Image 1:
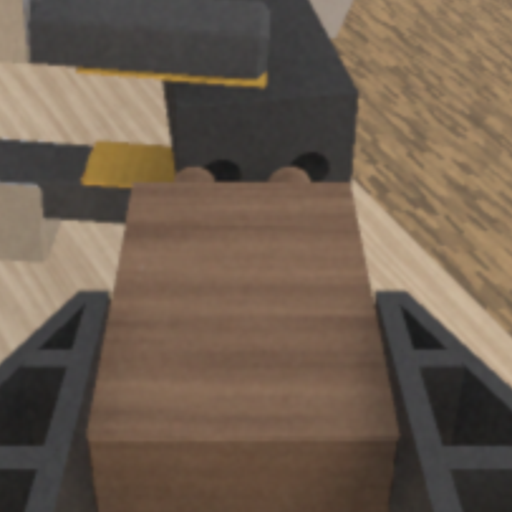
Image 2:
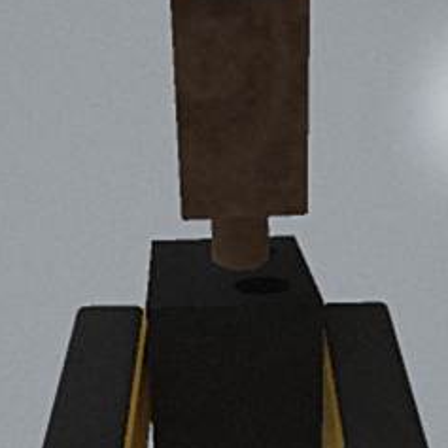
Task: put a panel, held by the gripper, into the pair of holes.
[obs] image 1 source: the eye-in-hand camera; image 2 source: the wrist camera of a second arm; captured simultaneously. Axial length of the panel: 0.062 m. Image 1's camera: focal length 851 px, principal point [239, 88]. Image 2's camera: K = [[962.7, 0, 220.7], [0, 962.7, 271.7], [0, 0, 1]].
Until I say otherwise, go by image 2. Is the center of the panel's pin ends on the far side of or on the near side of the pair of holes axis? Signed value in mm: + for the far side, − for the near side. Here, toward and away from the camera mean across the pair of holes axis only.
-6

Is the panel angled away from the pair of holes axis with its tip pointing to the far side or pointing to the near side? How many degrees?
far side, 9°

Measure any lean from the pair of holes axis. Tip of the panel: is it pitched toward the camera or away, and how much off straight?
Away, 9°
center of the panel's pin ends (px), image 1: [241, 182]
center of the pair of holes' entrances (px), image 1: [265, 173]
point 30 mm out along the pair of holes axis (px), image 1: [296, 279]
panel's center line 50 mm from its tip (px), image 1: [242, 402]
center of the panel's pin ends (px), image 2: [236, 234]
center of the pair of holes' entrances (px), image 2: [257, 267]
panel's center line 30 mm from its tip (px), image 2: [231, 25]
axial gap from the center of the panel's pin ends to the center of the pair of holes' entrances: 7 mm
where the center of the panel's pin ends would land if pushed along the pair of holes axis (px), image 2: [237, 279]
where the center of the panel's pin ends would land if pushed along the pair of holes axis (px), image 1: [236, 161]

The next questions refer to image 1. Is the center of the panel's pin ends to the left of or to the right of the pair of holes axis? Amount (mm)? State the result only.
left, 5 mm

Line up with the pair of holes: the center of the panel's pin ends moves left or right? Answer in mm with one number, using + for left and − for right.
-5
